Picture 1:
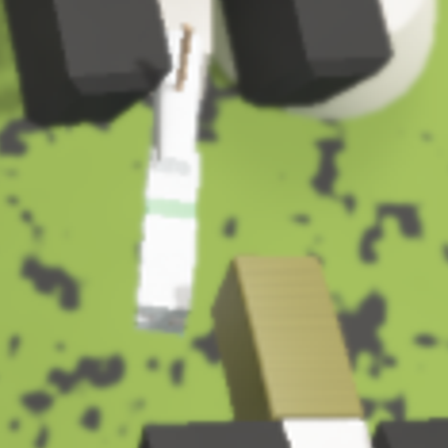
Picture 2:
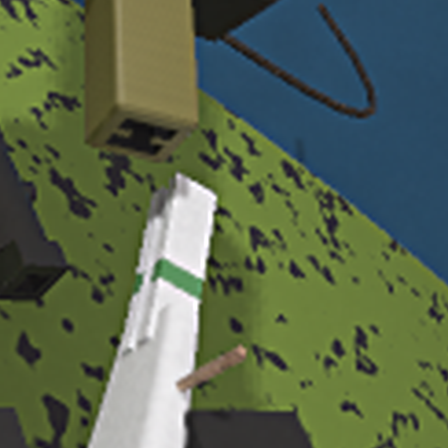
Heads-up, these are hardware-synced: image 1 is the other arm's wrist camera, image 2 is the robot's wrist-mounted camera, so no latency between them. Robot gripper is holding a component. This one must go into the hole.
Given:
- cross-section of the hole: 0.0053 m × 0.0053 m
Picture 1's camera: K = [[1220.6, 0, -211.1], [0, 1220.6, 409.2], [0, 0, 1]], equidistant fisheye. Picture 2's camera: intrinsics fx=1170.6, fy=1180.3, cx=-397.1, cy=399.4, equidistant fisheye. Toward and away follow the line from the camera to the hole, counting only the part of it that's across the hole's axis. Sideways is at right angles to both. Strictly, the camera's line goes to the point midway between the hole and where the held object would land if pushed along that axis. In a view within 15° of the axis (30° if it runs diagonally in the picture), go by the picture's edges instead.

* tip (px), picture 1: (162,319)
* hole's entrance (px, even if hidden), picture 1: (263,282)
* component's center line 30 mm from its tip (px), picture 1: (176,78)
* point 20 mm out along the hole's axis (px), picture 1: (216,119)
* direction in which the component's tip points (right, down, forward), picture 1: [-0.22, 0.88, -0.42]
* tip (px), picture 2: (184,193)
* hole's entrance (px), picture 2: (141,137)
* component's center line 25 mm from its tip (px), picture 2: (139,424)
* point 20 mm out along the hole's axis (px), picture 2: (139,349)
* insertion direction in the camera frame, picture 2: [0.17, -0.95, 0.24]
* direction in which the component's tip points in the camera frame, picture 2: [0.38, -0.87, 0.32]
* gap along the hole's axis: 1 mm
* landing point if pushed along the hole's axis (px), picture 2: (184,185)
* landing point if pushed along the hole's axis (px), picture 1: (163,326)
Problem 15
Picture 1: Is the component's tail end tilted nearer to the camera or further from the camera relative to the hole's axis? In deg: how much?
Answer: 0°
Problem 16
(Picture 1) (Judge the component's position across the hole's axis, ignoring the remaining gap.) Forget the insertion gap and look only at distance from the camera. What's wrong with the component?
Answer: Too far from the camera.
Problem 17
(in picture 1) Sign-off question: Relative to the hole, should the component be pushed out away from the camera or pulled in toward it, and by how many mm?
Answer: In toward the camera, 3 mm
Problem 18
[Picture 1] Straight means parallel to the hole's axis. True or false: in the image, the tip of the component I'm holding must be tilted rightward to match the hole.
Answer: True
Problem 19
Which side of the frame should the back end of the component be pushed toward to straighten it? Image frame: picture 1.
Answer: Left
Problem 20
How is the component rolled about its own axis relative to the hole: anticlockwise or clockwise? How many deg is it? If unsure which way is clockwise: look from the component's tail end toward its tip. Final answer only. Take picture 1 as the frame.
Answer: clockwise, 7°
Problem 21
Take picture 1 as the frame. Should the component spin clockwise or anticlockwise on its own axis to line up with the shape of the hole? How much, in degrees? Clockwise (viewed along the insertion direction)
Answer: anticlockwise, 7°
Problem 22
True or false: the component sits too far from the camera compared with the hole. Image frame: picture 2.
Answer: True
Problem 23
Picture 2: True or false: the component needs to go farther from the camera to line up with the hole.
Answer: False
